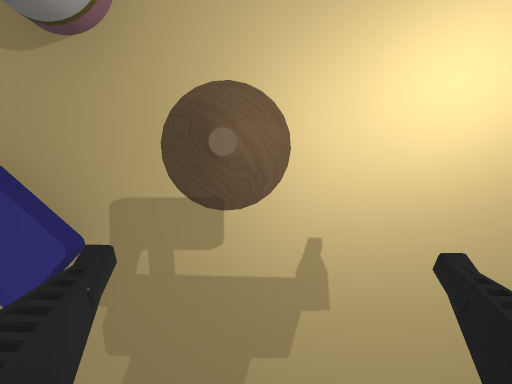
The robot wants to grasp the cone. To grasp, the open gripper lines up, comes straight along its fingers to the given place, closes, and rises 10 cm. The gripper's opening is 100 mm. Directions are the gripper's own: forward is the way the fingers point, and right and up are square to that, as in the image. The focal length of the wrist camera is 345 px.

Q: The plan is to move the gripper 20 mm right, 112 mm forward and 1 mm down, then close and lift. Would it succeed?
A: No.

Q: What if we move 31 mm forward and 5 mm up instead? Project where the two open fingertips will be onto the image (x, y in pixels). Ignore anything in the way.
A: (140, 187) and (403, 194)

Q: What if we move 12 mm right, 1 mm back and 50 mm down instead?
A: (171, 350) and (426, 354)
